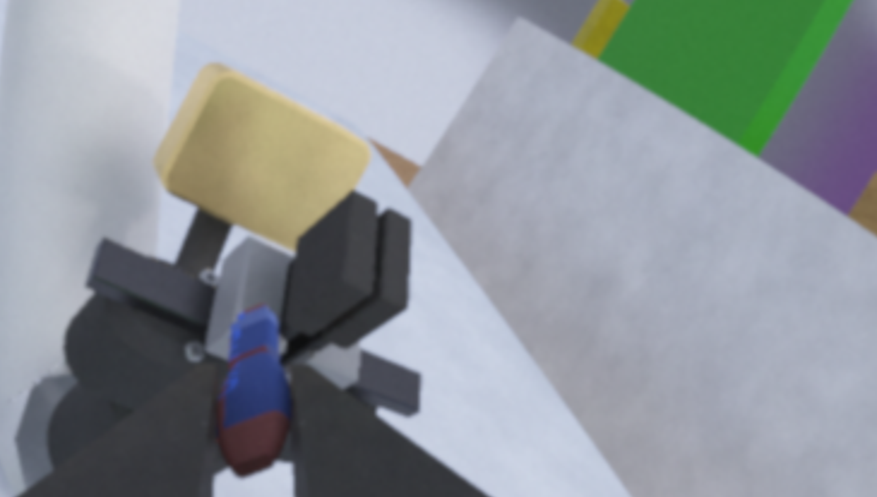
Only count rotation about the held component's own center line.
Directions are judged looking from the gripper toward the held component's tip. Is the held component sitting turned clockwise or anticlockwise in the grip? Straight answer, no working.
anticlockwise
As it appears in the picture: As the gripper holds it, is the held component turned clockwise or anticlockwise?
anticlockwise
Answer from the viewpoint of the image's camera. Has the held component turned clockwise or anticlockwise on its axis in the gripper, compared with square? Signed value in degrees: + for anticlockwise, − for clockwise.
24
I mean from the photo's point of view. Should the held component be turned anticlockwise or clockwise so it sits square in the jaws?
clockwise
